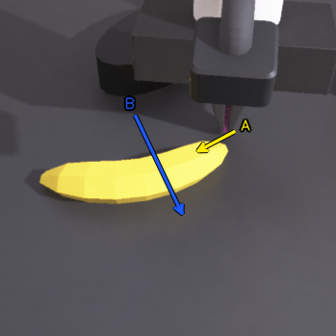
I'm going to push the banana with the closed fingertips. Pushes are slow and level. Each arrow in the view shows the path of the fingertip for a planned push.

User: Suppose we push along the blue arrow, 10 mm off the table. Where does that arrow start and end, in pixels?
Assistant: From (135, 116) to (181, 213)

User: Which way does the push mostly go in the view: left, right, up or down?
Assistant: down

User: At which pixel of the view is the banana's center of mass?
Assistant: (141, 174)

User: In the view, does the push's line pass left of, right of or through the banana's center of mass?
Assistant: Right of it

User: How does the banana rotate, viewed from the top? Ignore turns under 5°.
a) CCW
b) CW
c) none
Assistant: b
